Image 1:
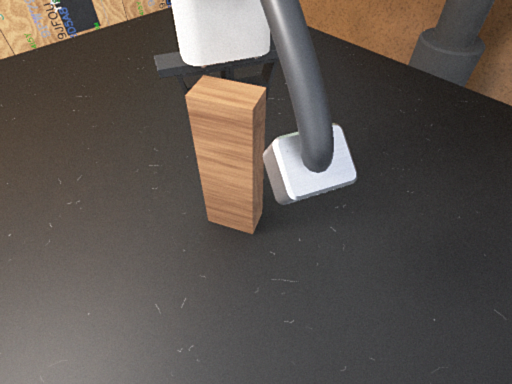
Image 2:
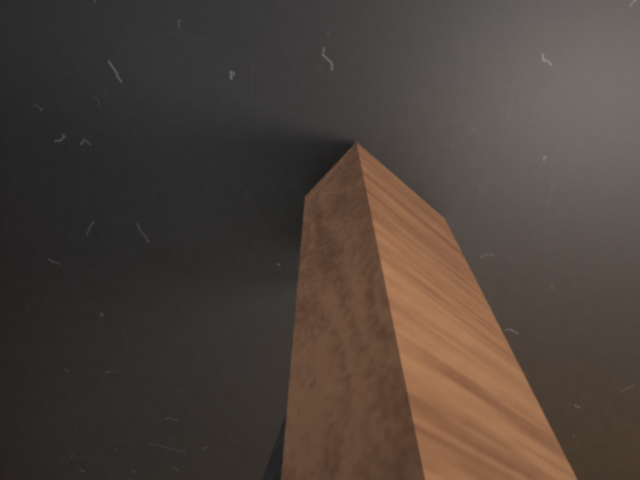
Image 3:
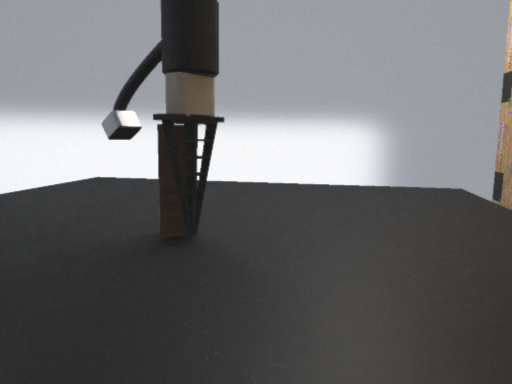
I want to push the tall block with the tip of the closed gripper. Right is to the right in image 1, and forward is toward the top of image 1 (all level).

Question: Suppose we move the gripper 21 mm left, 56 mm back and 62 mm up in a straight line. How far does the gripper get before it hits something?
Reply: About 3 mm
